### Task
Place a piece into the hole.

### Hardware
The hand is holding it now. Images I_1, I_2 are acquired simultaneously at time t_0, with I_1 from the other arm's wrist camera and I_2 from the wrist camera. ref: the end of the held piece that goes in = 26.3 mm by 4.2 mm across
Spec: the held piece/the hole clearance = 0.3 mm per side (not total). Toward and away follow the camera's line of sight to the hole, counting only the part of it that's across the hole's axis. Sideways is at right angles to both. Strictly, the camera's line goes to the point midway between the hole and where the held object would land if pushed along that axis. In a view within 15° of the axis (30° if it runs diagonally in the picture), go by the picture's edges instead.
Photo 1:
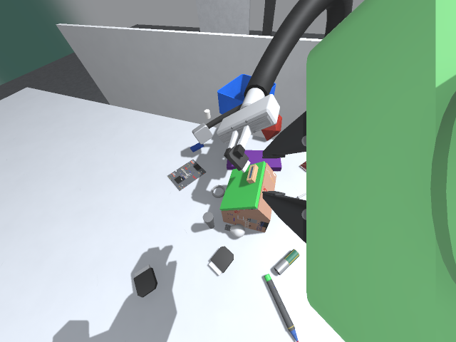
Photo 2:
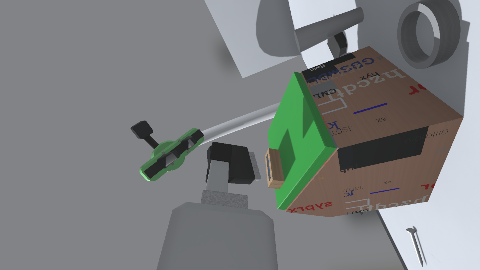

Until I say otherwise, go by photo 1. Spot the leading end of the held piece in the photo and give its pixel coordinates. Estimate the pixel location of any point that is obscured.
[247, 167]
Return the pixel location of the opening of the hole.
[251, 172]
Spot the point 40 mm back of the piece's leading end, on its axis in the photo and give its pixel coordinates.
[231, 150]
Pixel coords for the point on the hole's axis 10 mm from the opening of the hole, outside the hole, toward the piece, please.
[247, 168]
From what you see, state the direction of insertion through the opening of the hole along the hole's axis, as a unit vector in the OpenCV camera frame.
[0.61, 0.59, 0.53]
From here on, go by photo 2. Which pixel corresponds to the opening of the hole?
[268, 167]
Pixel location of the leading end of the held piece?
[256, 166]
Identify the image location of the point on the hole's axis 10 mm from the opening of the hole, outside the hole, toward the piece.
[257, 165]
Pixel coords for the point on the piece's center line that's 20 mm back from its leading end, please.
[235, 163]
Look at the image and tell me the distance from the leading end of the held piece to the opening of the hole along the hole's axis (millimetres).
11 mm
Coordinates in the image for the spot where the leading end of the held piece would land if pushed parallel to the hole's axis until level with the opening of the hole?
[269, 167]
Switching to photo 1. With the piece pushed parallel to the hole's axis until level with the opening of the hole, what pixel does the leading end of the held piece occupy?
[250, 171]
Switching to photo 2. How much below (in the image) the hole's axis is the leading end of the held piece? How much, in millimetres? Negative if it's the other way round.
1
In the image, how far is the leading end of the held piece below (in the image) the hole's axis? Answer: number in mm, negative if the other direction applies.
1
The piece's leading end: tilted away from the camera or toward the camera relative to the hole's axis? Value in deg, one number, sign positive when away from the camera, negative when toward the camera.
18.2
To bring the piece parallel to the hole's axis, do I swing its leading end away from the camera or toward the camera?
Toward
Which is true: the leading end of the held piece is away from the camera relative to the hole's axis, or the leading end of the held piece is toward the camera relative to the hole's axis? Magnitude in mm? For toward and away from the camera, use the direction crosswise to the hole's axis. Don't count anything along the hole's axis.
Can't tell exactly from this view: probably between 5 mm toward and 7 mm away. I'd look again from closer, or from another side.
